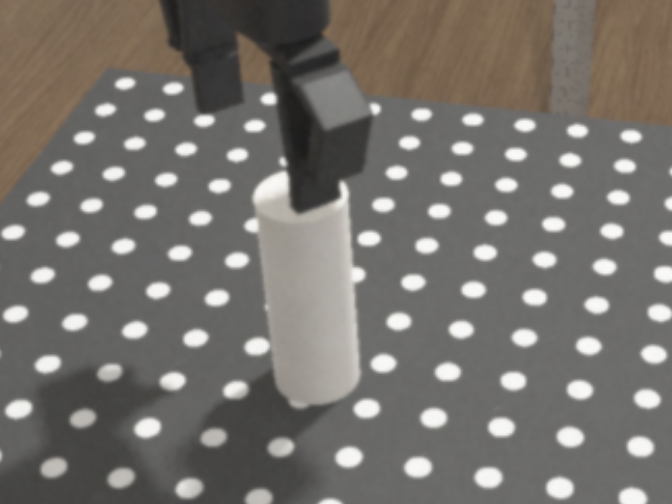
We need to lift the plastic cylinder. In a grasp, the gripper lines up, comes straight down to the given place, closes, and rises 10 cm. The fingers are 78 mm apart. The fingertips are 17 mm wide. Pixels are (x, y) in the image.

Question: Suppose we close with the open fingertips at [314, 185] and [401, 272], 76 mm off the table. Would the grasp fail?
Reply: Yes.
